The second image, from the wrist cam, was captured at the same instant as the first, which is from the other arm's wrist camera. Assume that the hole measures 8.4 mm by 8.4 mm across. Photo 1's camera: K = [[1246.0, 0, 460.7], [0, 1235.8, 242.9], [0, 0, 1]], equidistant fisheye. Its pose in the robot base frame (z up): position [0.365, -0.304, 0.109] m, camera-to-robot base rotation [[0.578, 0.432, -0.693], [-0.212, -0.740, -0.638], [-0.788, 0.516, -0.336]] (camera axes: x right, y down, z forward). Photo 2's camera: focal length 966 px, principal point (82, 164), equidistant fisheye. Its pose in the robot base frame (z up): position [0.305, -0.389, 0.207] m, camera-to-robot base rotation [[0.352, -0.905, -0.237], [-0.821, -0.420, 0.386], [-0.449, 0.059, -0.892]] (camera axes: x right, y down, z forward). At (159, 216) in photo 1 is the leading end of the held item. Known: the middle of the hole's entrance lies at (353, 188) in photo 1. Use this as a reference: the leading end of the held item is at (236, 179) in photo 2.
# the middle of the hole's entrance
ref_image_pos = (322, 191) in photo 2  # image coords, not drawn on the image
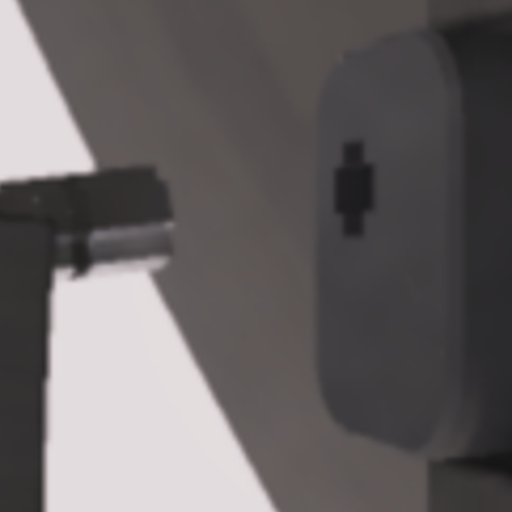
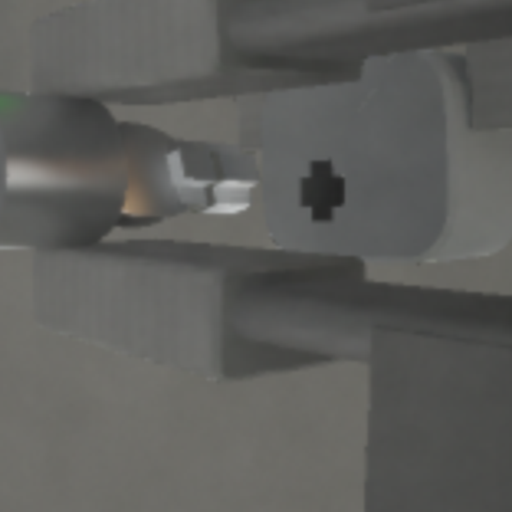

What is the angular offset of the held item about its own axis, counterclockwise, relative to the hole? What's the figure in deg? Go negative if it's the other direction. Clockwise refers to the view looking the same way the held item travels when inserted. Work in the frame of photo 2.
17.5
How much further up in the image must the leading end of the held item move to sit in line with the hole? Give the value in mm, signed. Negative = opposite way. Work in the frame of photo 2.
-1.6
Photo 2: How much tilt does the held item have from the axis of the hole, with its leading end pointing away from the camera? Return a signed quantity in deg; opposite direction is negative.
6.6
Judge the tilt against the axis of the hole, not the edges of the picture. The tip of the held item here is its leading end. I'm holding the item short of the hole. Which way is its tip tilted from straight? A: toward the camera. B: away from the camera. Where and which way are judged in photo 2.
B
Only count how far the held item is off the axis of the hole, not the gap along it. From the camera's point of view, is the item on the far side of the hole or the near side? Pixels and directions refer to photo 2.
The near side
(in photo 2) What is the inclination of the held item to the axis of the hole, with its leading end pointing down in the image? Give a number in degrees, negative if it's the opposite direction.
1.5
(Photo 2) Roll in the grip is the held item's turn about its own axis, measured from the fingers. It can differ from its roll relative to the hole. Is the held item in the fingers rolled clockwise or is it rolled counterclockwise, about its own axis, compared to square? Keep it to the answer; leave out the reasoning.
Counterclockwise
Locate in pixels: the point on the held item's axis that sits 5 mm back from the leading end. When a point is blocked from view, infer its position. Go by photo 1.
(99, 223)
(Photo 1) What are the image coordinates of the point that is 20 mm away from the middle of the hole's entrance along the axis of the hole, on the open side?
(128, 184)
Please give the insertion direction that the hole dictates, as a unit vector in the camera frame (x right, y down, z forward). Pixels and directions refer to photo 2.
[0.85, 0.01, 0.53]
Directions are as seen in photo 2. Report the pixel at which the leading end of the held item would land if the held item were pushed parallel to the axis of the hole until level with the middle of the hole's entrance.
(335, 178)
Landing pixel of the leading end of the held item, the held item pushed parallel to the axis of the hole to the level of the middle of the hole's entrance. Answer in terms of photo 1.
(360, 218)
